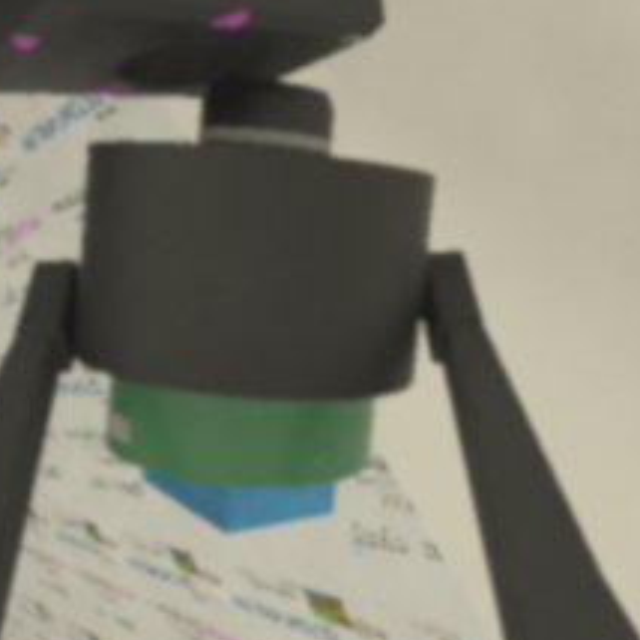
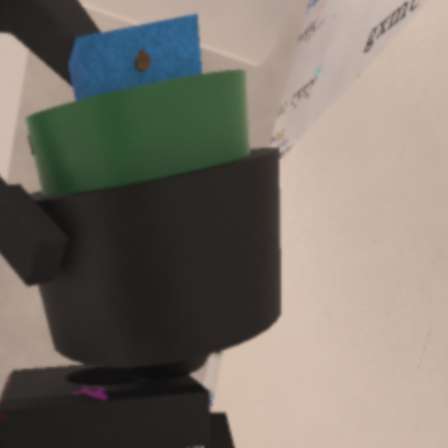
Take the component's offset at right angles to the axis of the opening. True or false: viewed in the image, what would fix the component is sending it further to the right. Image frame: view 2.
False
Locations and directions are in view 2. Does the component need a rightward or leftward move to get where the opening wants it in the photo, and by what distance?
Leftward, 16.0 mm
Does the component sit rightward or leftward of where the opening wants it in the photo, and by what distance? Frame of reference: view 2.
Rightward, 16.0 mm
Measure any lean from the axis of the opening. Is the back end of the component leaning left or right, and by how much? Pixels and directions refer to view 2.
Left, 7°
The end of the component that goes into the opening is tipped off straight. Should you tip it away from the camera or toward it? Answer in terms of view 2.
toward
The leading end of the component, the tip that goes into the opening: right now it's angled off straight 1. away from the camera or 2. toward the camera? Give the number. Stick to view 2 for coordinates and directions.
1
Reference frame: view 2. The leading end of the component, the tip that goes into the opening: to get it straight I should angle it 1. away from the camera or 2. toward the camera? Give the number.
2
